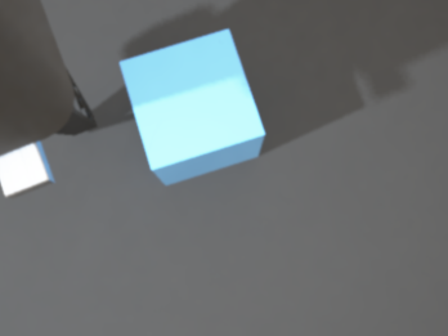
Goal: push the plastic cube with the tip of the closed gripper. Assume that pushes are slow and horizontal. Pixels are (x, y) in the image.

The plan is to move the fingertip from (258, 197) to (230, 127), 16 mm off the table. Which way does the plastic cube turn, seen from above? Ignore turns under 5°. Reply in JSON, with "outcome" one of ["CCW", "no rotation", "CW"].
{"outcome": "CCW"}
